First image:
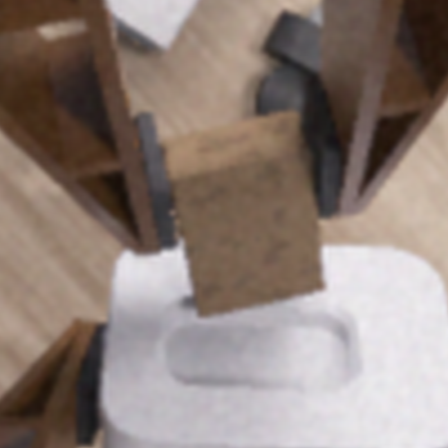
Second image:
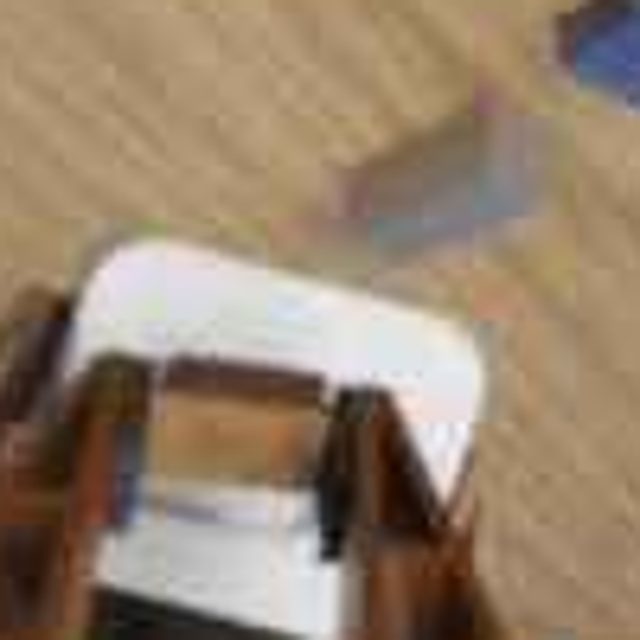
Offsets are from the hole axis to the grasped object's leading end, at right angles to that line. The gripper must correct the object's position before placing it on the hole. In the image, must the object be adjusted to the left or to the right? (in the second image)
To the left
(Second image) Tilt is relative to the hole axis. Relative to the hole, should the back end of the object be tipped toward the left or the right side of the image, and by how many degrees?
Toward the right side, 11.5 degrees
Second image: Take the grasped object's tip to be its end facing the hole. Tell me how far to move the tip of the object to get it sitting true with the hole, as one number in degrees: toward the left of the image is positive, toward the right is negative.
11.5°
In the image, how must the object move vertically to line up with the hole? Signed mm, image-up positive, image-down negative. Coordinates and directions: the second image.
-6.8 mm
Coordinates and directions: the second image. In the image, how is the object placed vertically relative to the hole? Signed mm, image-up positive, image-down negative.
+6.8 mm
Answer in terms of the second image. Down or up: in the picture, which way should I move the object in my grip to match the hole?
down
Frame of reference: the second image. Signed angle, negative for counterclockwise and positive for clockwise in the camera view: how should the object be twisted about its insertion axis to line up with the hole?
9.6°
